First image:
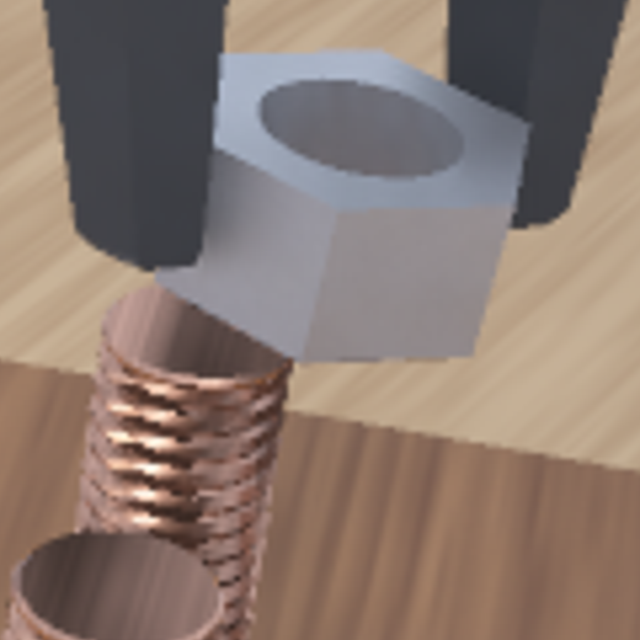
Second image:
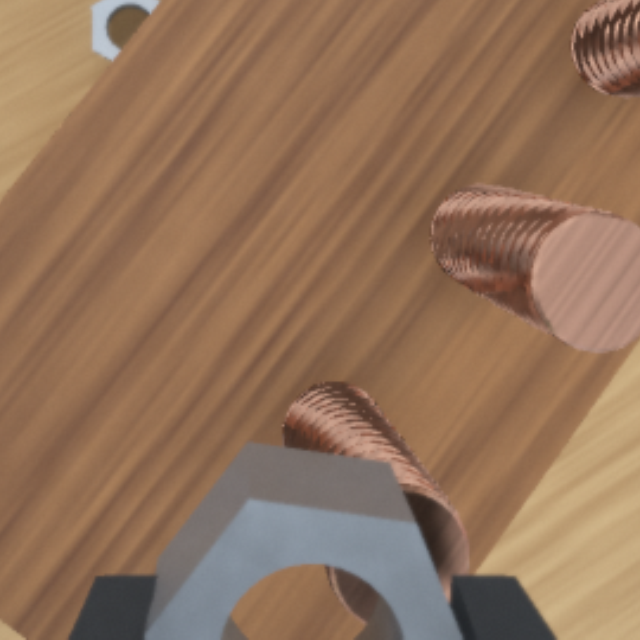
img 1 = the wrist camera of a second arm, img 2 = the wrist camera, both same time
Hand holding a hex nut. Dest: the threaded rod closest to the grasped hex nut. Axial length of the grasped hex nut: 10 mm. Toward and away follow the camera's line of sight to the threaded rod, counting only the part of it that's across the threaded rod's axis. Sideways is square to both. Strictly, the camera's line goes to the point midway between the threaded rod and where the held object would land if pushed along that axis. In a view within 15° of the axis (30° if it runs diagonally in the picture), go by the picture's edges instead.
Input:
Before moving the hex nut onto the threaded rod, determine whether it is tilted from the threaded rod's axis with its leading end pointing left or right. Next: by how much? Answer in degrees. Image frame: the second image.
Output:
Right, 5 deg

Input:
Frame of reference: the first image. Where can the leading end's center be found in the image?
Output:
(323, 280)

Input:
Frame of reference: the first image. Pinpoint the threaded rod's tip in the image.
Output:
(199, 329)

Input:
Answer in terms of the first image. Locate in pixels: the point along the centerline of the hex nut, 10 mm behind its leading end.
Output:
(360, 130)

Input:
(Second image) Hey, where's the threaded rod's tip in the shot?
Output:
(401, 560)

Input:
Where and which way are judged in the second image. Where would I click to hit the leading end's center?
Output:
(301, 576)

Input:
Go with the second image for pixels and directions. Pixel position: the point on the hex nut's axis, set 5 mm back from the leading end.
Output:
(306, 614)

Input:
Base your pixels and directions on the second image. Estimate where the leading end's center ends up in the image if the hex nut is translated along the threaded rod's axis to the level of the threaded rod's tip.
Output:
(297, 565)

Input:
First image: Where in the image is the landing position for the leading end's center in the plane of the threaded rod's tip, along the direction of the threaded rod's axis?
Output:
(319, 304)

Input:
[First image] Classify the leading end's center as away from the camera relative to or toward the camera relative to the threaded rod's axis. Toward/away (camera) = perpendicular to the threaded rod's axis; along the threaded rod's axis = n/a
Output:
Away

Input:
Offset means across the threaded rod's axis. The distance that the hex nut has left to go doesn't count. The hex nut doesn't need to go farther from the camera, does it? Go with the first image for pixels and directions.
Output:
No, it doesn't.
